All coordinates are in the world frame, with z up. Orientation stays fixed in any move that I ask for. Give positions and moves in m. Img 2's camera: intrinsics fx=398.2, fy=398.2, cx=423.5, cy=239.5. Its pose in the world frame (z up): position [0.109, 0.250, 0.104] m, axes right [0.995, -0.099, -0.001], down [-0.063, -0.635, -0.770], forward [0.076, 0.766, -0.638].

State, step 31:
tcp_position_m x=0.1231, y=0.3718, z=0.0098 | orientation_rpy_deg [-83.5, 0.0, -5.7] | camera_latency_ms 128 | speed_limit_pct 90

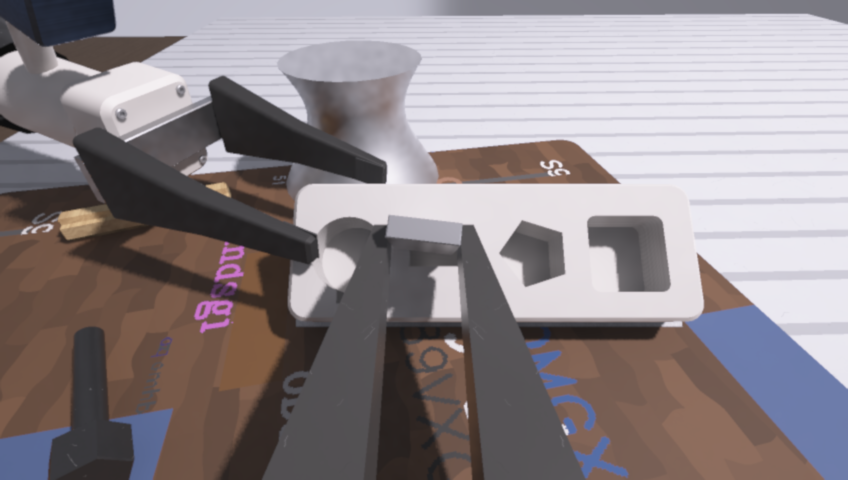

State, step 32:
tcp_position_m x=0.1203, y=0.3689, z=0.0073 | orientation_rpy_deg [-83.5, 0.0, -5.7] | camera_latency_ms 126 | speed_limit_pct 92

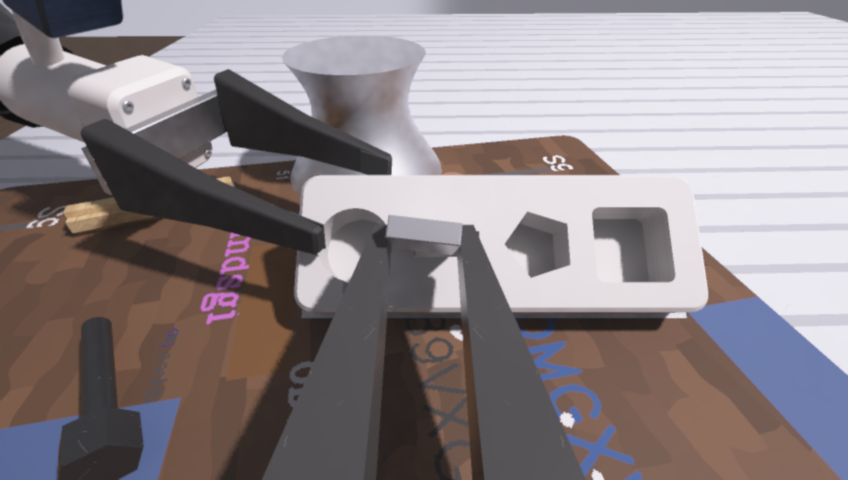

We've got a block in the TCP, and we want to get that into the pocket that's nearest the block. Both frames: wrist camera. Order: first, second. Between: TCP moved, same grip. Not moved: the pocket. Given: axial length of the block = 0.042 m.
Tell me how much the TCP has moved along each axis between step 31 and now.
x=-0.0028, y=-0.0029, z=-0.0025
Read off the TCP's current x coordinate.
0.1203
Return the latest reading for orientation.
[-83.5, 0.0, -5.7]
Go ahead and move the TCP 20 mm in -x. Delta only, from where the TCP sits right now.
x=-0.0200, y=0.0000, z=0.0000
